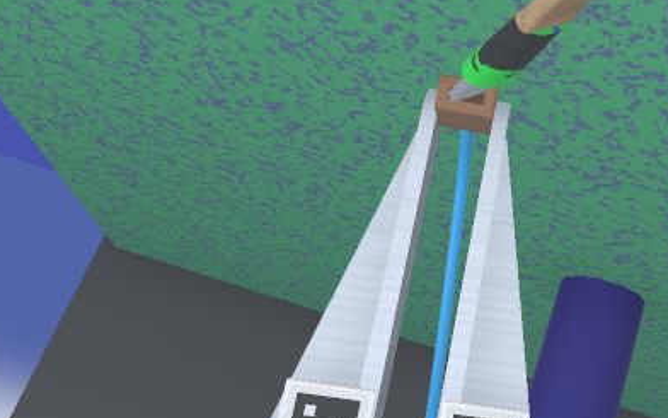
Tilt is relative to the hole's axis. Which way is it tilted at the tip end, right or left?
left
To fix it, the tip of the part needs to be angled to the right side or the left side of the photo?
It needs to be angled to the right side.
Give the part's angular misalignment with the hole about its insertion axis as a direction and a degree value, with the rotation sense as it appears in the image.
anticlockwise 33 deg
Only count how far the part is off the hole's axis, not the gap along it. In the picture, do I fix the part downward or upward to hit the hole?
Fix it upward in the picture.
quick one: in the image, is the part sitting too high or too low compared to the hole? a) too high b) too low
b
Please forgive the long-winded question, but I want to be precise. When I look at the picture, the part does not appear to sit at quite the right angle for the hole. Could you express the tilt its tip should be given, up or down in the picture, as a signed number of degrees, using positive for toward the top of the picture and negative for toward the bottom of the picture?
+8°
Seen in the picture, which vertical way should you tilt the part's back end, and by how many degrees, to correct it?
Down, 8°
